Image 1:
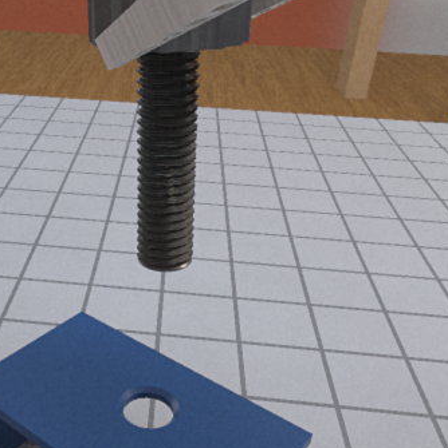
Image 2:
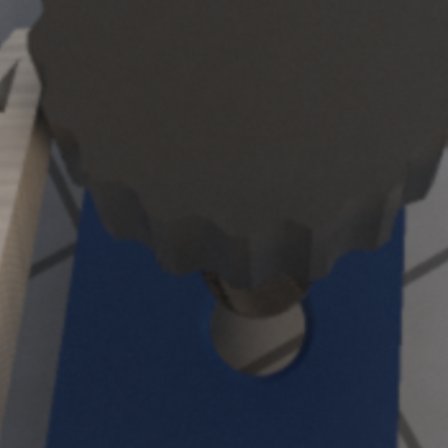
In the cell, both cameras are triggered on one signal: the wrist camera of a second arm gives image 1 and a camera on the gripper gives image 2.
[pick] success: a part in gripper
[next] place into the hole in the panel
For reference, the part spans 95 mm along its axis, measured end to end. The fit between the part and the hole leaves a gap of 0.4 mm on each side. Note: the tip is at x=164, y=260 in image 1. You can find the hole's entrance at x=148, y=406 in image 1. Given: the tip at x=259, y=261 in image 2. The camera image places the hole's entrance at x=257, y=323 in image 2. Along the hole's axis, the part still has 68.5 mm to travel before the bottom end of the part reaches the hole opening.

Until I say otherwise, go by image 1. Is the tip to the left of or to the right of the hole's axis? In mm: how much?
right, 1.2 mm
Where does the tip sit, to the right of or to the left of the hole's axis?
right
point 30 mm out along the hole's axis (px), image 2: x=254, y=298
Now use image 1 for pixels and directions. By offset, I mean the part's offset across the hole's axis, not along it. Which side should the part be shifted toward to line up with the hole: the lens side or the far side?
the lens side
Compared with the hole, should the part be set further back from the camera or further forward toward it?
Further forward
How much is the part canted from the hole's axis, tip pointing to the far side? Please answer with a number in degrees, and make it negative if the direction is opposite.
-3
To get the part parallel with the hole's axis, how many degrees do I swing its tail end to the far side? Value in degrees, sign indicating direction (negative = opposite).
-3
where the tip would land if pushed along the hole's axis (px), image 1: x=152, y=404
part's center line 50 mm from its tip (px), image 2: x=255, y=159
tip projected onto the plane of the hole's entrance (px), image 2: x=265, y=325
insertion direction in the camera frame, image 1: [-0.03, 0.86, 0.51]
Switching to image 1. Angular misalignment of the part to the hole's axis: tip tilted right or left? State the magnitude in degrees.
right, 4°
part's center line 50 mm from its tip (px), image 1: x=167, y=121
